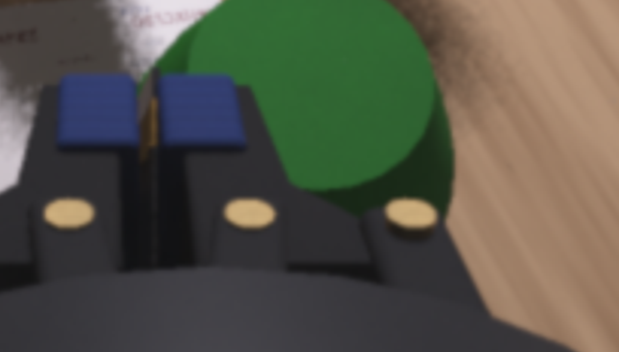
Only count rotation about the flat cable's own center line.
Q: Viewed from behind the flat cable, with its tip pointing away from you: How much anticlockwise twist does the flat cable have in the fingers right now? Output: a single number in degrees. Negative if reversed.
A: -9

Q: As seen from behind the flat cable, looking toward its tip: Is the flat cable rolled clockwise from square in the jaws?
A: yes

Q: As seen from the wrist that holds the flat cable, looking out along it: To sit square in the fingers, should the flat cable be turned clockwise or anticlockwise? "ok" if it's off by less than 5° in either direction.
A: anticlockwise

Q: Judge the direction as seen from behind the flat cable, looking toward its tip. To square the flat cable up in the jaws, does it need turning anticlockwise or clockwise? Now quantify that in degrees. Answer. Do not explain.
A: 9° anticlockwise
